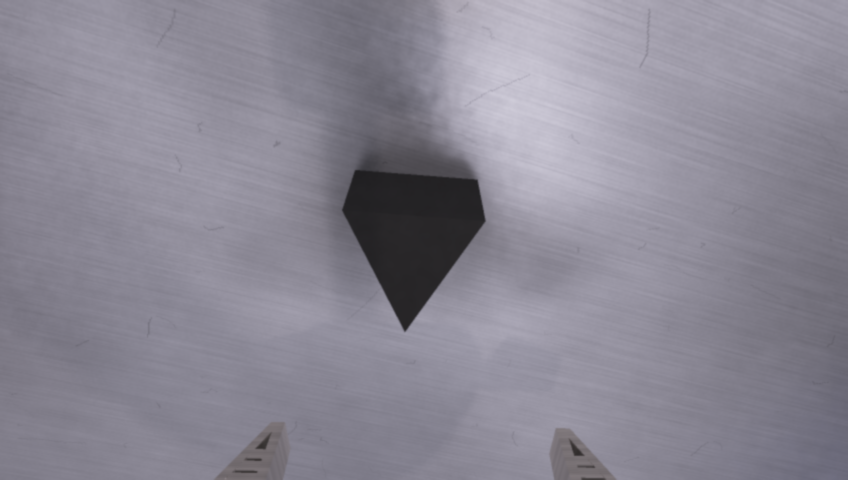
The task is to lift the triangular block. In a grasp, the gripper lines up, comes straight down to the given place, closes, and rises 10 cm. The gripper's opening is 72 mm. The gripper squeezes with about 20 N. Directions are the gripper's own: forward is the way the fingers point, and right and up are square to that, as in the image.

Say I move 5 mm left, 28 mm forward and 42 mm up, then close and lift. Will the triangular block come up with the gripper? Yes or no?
No

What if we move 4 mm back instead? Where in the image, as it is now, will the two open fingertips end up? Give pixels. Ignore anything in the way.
(284, 448) and (555, 454)
